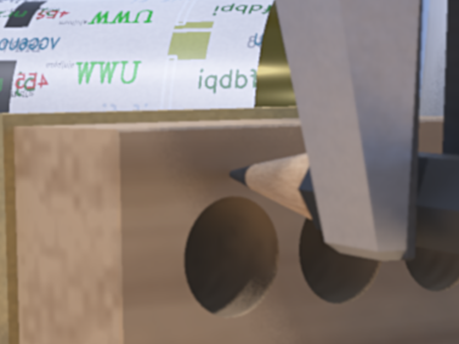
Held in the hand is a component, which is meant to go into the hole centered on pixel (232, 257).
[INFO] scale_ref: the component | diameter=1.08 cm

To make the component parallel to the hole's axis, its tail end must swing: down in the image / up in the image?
up
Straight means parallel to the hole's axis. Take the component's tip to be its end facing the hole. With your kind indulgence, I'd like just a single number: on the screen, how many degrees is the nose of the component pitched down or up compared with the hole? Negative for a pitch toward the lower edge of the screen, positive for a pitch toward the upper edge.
+2°
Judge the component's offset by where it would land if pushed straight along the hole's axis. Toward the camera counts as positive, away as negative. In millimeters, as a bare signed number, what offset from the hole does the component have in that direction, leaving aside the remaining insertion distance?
1.4
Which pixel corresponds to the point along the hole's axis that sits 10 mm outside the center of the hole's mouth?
[283, 263]
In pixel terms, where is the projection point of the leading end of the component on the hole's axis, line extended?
[233, 257]
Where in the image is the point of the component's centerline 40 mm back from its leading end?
[425, 199]
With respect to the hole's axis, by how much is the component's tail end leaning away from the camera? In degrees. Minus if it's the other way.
-8
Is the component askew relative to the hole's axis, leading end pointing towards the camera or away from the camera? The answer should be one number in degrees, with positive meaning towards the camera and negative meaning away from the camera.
-8
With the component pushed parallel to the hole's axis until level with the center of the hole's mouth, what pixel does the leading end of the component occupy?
[231, 174]
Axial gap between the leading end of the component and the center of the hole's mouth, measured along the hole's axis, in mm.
0.2 mm
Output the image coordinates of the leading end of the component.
[232, 174]
